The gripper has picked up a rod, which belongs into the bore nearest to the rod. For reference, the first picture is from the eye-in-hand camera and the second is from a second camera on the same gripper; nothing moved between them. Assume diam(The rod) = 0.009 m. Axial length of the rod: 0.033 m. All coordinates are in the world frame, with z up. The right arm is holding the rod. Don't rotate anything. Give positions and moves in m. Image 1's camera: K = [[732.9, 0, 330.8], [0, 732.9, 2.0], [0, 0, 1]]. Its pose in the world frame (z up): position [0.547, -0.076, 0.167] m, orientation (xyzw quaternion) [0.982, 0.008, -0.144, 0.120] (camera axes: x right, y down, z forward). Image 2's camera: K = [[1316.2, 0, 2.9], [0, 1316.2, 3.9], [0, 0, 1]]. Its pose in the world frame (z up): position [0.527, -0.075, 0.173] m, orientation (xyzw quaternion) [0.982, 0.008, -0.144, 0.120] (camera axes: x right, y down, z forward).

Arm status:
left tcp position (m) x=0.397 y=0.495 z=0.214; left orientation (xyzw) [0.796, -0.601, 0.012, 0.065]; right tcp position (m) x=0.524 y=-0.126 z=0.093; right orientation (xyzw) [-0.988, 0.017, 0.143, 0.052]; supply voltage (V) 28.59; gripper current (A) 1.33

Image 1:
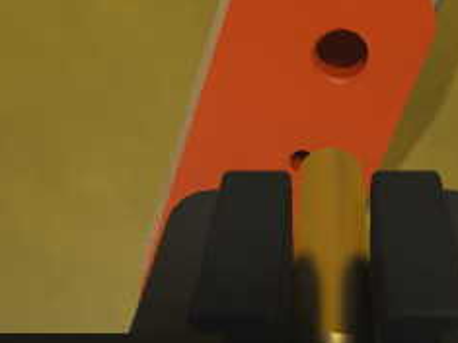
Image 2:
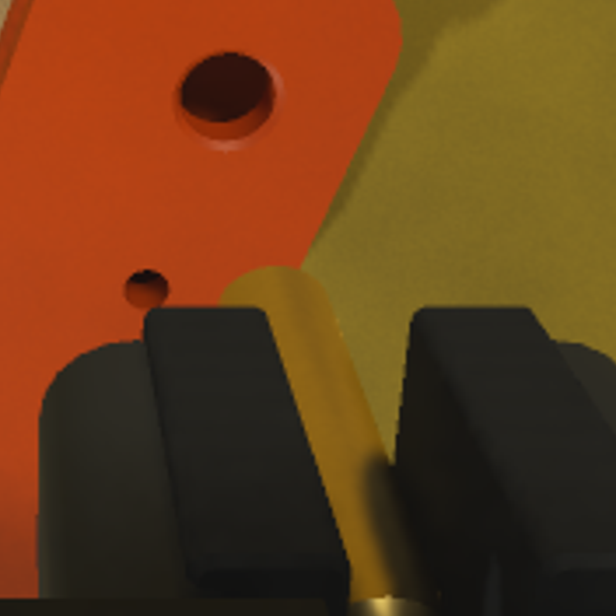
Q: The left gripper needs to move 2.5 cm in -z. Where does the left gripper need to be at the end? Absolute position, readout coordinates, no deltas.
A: x=0.397 y=0.495 z=0.189

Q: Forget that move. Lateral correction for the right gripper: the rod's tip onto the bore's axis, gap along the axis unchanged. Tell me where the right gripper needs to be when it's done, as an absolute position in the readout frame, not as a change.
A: x=0.526 y=-0.124 z=0.093
